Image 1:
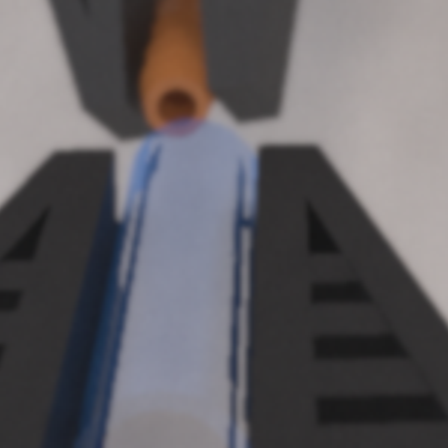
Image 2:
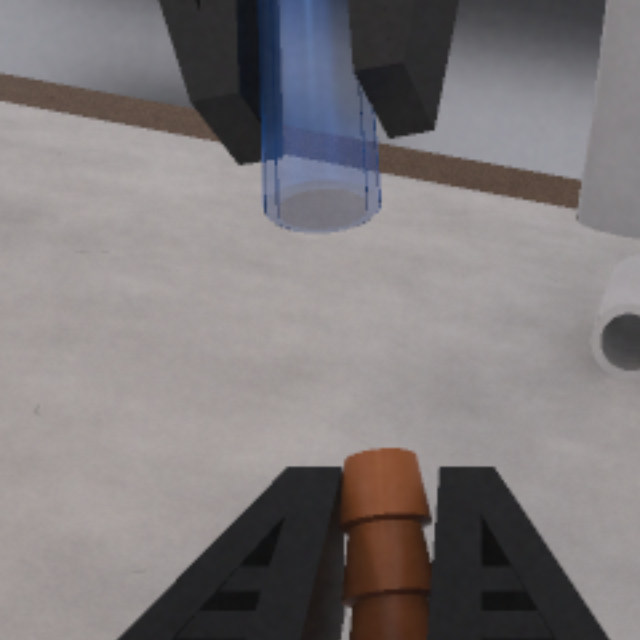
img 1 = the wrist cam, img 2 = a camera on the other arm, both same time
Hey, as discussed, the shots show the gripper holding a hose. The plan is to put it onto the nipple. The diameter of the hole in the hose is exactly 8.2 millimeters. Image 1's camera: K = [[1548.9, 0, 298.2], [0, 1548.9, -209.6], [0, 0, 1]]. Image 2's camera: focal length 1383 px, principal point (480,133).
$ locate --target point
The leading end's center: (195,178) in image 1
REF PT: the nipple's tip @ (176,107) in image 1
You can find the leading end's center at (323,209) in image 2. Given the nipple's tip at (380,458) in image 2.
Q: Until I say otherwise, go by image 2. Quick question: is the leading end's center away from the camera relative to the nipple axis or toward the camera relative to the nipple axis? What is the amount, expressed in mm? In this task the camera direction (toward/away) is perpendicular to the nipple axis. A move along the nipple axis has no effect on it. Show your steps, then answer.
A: Image 2: leading end at (323,209), nipple at (380,458)
Image 1: leading end at (195,178), nipple at (176,107)
Let g be the gap along the axis, d the offset away from image 2's camera, and s the offset to the right in image 2
s ≈ -3.6 mm
In image 2 it looks 22.1 mm out along the axis: 0.96 g - 0.27 d = 22.1
In image 1 it looks 5.3 mm out along the axis: 0.4 g + 0.84 d + 0.37 s = 5.3
Solving: g = 22.3 mm, d = -2.7 mm
So: toward, 2.7 mm
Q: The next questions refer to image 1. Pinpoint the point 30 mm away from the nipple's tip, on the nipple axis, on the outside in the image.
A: (153,265)
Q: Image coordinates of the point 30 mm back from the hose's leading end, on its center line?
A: (171,394)
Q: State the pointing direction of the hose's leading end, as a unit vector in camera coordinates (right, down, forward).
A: [-0.02, -0.20, 0.98]
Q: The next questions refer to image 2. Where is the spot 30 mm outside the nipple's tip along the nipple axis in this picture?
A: (359,144)
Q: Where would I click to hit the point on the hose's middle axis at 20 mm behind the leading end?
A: (313,22)
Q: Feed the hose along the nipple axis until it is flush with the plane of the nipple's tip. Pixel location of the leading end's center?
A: (335,454)
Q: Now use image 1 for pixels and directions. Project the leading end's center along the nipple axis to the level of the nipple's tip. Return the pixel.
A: (206,74)
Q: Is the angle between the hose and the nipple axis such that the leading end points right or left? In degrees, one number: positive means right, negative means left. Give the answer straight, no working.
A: 0
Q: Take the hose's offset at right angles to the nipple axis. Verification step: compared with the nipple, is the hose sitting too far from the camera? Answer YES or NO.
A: NO
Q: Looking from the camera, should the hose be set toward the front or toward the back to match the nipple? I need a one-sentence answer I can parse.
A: It should be set toward the back.
